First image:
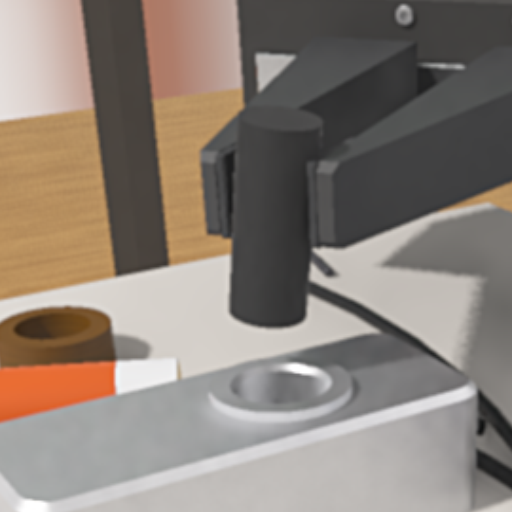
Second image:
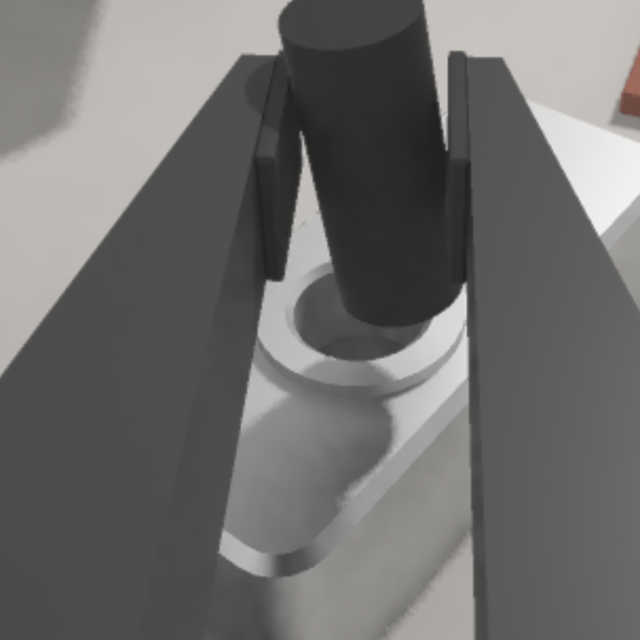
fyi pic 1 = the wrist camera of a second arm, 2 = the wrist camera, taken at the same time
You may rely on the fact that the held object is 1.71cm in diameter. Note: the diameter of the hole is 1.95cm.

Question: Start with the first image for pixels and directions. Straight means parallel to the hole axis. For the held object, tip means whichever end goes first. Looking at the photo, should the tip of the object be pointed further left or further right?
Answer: It should be pointed further right.
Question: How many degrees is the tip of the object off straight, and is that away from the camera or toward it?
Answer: 4°, away from the camera
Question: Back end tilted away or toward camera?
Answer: toward
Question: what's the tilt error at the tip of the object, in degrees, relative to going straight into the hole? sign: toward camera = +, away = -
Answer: -4°
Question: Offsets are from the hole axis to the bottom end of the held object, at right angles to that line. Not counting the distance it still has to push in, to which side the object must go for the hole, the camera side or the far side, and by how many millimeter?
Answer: To the camera side, 10.3 mm.
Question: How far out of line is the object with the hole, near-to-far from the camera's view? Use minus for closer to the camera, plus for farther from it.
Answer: +10.3 mm
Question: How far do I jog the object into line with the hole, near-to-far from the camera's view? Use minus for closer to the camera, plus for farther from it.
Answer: -10.3 mm
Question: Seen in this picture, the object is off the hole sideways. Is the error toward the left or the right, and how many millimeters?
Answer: Toward the left, 1.8 mm
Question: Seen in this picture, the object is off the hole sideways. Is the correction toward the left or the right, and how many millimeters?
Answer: Toward the right, 1.8 mm
